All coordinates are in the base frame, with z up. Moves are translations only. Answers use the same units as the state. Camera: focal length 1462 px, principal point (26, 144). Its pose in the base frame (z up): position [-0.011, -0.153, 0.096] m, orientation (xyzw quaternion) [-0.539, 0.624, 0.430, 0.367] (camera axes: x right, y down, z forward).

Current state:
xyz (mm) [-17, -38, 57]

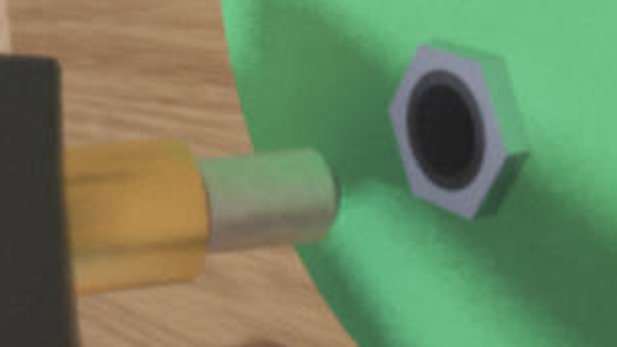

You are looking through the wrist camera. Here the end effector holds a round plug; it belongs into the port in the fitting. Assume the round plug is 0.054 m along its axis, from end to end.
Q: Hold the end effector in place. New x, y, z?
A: [-17, -38, 57]
